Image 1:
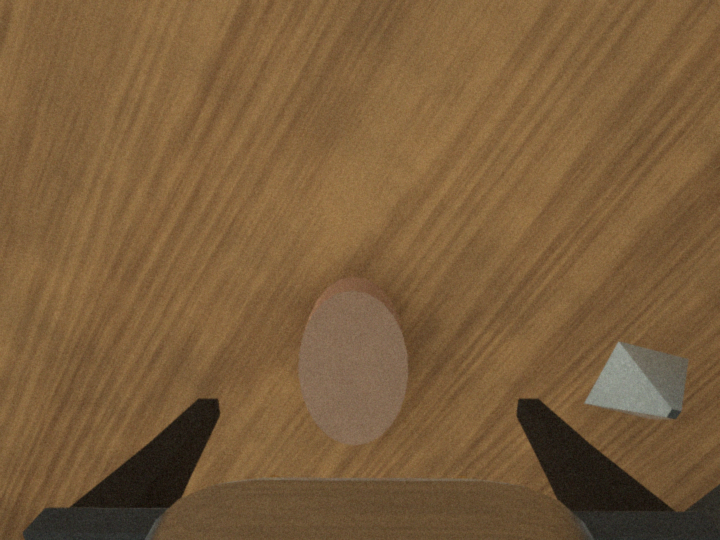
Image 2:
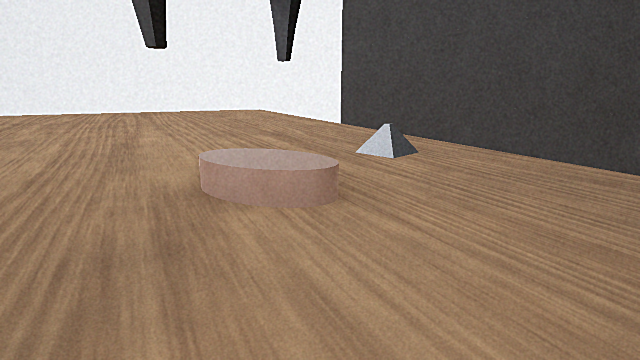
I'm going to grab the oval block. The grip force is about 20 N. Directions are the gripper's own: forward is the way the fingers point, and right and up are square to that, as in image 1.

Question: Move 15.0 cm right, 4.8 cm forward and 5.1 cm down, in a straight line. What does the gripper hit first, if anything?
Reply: Nothing
